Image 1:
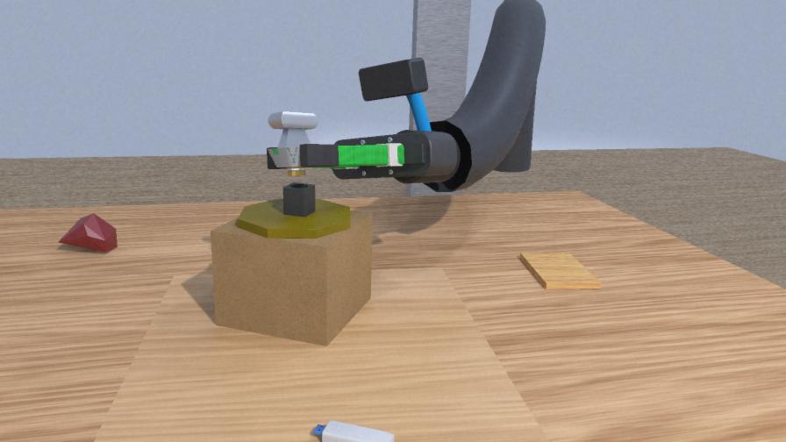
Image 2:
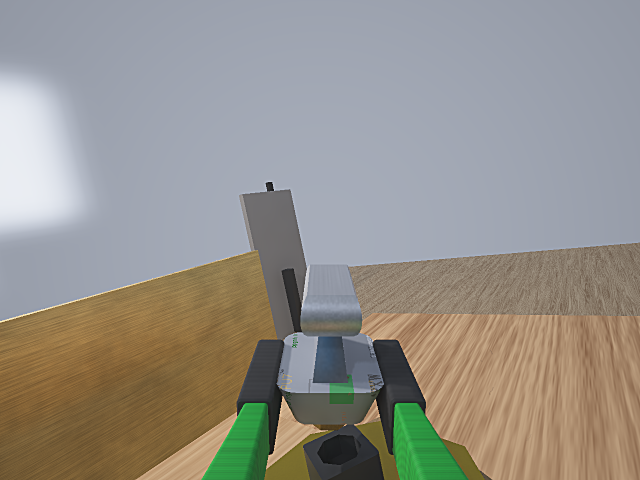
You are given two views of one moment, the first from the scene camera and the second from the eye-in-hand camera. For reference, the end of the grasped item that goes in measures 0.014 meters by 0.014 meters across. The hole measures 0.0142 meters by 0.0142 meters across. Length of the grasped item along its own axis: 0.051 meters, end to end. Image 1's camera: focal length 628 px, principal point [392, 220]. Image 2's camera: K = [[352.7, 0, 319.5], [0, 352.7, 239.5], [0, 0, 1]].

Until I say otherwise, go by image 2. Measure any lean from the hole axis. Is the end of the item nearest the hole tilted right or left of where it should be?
left
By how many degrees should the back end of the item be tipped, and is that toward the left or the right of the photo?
11°, toward the left.
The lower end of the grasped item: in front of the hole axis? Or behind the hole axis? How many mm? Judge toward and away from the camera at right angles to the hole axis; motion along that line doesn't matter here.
Behind, 4 mm
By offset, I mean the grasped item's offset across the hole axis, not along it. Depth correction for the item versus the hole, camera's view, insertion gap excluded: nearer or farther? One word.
nearer
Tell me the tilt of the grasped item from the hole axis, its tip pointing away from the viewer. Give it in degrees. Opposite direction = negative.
8
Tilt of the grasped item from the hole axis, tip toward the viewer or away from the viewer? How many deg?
Away, 8 deg
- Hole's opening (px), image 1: [299, 186]
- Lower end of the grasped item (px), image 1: [296, 176]
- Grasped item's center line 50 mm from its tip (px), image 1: [293, 114]
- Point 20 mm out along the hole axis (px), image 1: [298, 162]
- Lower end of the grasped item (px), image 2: [328, 416]
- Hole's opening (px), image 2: [339, 448]
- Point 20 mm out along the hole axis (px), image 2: [327, 393]
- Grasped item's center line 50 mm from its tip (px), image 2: [329, 279]
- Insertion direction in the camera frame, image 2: [0.20, 0.98, 0.08]
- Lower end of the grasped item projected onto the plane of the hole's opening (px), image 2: [334, 441]
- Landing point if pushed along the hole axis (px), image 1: [296, 187]
